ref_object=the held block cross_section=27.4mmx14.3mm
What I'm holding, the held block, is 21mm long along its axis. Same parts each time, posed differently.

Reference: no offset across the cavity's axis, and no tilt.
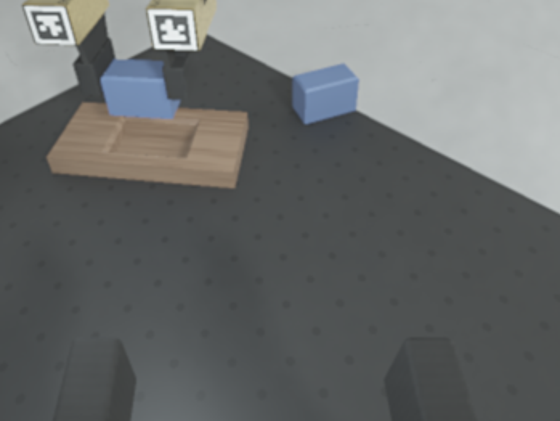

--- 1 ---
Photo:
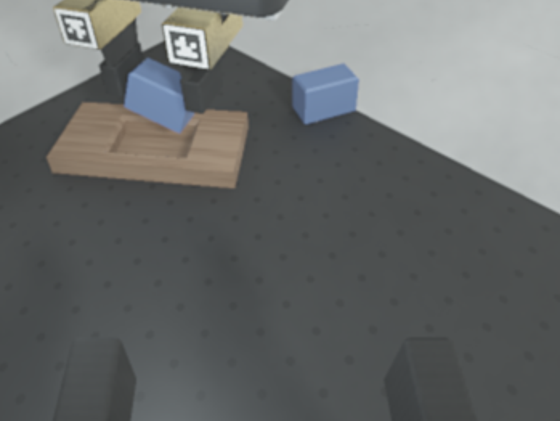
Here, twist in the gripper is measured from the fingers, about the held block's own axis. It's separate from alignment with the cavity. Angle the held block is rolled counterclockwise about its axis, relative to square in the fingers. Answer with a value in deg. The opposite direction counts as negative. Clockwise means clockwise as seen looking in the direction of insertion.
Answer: 1
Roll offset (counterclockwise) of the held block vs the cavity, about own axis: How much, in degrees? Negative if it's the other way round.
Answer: -12
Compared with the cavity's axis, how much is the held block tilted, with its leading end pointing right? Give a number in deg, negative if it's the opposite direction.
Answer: -16
